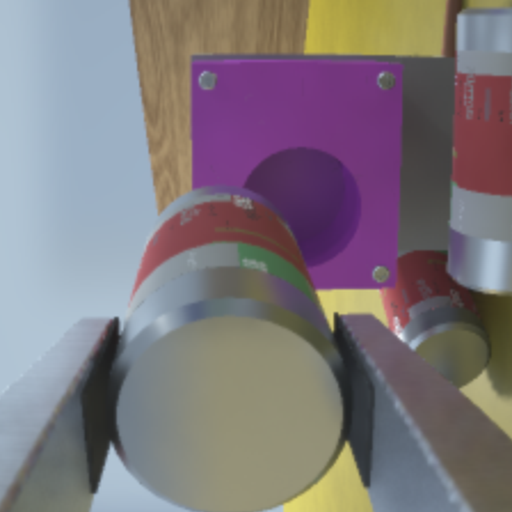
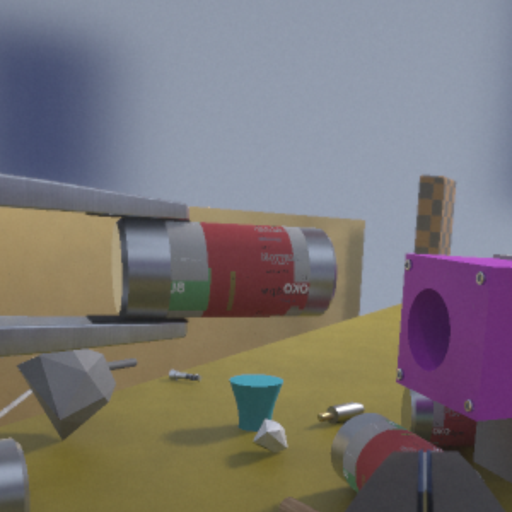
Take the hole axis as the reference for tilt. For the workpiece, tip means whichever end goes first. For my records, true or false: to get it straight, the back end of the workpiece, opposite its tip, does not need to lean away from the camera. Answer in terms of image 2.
True

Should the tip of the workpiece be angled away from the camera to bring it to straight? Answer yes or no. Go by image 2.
yes

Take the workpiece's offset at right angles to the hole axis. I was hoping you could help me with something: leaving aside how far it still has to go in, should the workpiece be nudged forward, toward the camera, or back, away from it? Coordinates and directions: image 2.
back

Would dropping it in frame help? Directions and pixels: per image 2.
Yes

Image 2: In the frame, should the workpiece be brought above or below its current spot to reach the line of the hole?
Below
